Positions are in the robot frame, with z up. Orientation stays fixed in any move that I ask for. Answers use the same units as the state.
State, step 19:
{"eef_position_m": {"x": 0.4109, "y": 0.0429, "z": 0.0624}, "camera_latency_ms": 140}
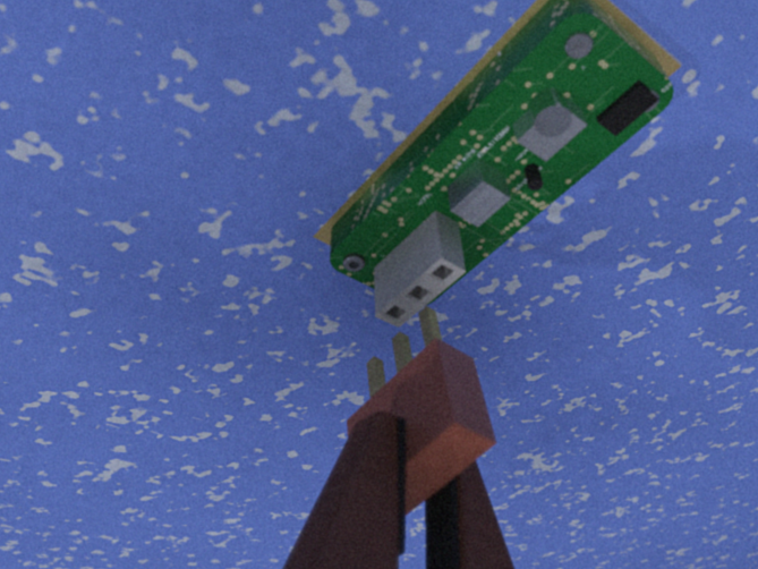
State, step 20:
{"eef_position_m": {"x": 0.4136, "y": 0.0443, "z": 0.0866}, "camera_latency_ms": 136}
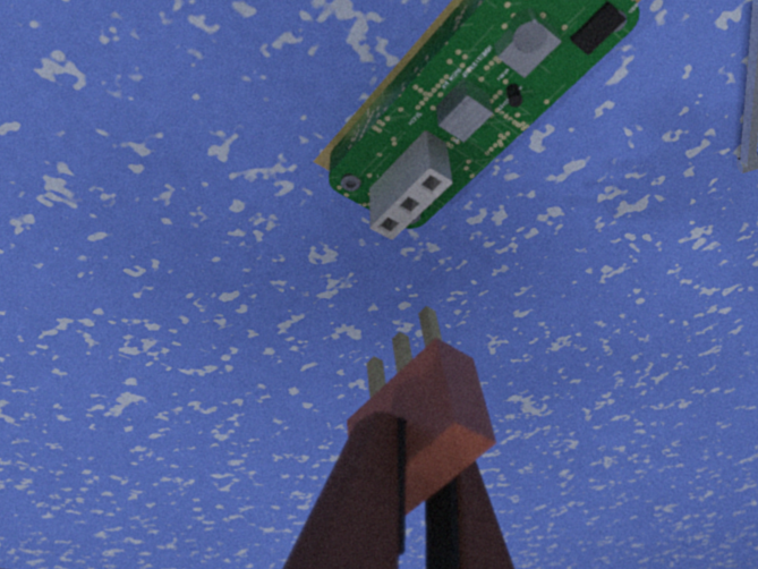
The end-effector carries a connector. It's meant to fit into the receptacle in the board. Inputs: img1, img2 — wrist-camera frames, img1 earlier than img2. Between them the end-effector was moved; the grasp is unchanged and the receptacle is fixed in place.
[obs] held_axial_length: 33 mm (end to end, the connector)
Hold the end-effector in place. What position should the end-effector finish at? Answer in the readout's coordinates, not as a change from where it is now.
{"x": 0.4136, "y": 0.0443, "z": 0.0866}
